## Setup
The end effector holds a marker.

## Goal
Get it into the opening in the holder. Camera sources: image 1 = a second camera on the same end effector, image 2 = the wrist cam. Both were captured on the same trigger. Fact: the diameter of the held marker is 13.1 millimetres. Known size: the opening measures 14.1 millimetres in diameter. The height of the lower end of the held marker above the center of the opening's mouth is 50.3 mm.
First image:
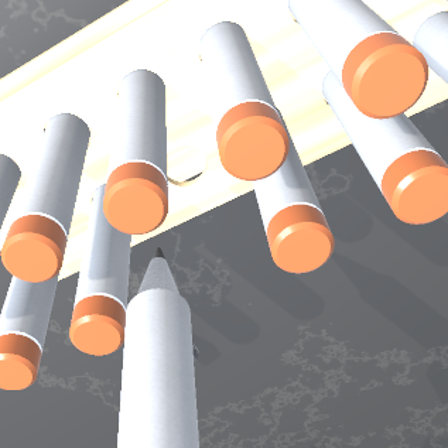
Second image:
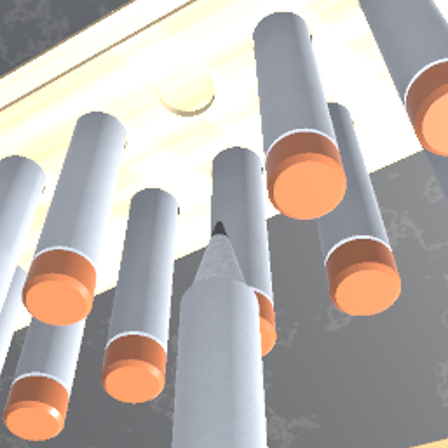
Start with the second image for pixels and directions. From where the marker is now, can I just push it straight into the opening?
Not yet. Move the marker 8.1 mm to the left and 3.3 mm nearer to the camera. Then guide it straight in.
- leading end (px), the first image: (158, 249)
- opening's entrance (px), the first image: (184, 166)
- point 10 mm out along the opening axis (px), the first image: (185, 181)
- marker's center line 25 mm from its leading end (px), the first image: (158, 319)
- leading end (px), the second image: (219, 224)
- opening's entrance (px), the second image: (186, 90)
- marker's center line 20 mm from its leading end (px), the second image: (219, 293)
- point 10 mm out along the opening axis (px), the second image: (185, 109)
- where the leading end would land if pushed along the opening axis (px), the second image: (219, 104)
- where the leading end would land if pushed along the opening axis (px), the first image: (158, 155)
